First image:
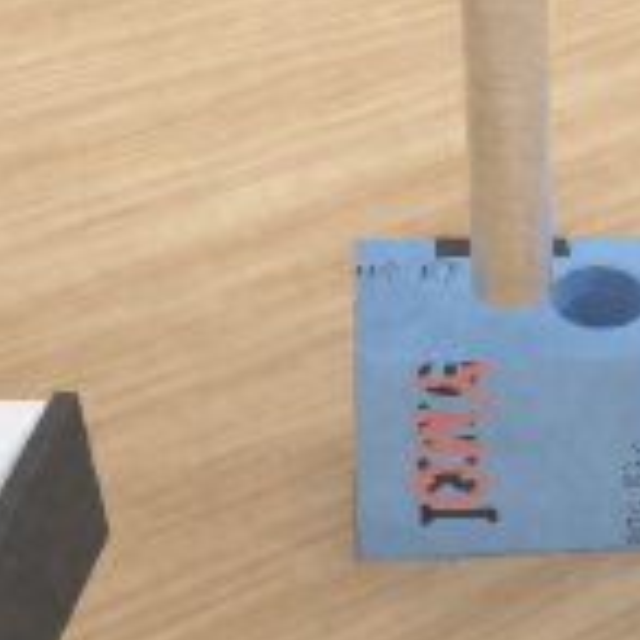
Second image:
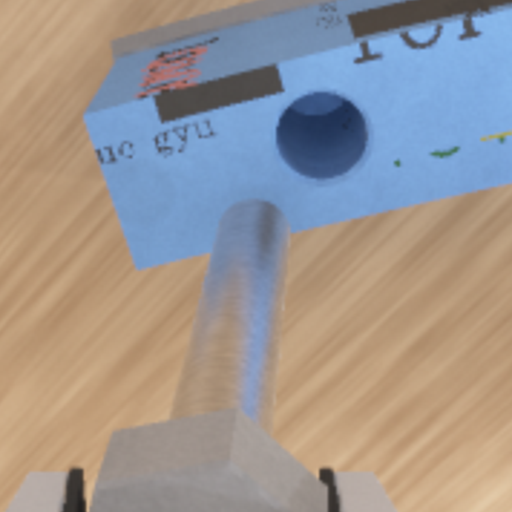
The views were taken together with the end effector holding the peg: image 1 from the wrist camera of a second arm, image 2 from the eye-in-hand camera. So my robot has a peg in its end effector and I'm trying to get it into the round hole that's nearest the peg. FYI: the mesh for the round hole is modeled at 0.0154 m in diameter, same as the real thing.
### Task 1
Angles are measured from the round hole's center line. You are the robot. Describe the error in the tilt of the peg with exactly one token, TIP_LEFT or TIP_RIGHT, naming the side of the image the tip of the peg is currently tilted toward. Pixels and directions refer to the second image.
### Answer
TIP_RIGHT
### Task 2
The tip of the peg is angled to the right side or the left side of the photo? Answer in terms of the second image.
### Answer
It is angled to the right side.
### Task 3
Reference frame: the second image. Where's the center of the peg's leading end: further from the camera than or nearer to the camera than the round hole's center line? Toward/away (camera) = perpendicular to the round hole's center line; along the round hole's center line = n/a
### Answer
further
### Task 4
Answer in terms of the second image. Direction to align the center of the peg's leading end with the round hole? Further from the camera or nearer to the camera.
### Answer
nearer
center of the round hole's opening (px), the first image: [599, 292]
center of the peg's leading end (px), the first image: [512, 282]
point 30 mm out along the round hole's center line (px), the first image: [608, 136]
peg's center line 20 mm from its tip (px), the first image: [509, 172]
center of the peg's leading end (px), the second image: [254, 233]
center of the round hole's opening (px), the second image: [322, 137]
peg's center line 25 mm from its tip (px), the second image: [242, 299]
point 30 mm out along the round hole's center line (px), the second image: [330, 202]
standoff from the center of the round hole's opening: 10 mm
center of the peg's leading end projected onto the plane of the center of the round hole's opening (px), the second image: [255, 209]
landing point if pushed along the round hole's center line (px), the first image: [510, 335]
